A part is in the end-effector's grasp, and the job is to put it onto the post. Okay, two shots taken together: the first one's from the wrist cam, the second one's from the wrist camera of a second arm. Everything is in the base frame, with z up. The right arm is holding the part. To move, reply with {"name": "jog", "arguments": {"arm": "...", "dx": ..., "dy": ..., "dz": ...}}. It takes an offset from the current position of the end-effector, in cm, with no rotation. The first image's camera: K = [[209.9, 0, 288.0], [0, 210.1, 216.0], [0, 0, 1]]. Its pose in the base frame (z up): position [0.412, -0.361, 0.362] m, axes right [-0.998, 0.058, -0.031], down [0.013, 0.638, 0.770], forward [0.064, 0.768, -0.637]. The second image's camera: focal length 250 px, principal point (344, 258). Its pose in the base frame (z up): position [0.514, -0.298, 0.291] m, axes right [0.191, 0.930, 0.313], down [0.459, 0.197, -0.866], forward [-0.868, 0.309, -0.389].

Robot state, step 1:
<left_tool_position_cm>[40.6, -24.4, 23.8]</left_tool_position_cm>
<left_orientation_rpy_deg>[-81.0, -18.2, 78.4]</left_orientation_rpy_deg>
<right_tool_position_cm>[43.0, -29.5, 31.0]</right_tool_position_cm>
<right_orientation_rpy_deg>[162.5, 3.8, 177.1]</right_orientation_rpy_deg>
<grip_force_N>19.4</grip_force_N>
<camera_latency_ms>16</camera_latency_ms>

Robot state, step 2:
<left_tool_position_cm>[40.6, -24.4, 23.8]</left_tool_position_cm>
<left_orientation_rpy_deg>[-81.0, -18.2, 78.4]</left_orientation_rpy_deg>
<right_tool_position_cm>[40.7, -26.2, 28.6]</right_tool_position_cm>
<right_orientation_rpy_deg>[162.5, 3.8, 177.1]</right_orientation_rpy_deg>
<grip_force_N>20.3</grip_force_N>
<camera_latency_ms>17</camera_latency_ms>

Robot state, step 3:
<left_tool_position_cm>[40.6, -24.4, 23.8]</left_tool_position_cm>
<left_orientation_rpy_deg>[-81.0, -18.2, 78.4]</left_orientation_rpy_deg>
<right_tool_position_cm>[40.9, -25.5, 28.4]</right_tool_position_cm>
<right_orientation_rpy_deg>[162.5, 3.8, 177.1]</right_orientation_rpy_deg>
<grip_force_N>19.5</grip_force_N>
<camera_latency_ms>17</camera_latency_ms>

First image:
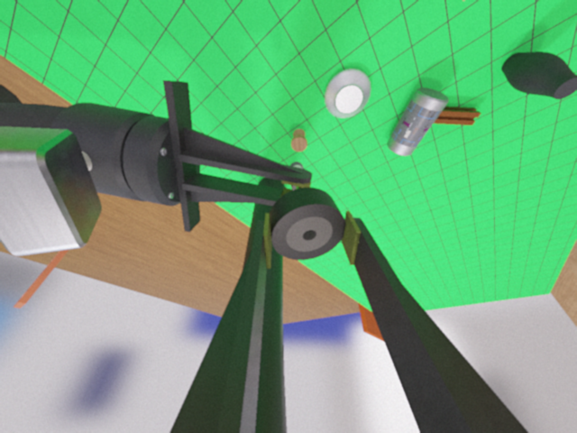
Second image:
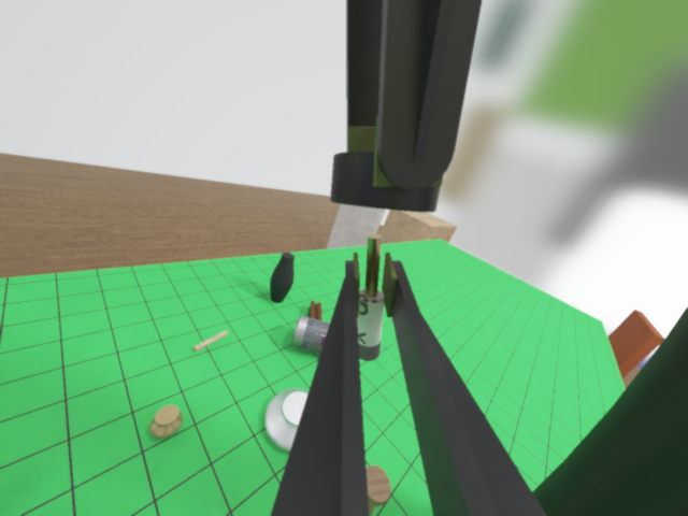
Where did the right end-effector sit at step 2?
[40.7, -26.2, 28.6]

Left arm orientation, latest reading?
[-81.0, -18.2, 78.4]

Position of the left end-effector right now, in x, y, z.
[40.6, -24.4, 23.8]

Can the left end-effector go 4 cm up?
{"name": "jog", "arguments": {"arm": "left", "dx": 0.0, "dy": 0.0, "dz": 4.0}}
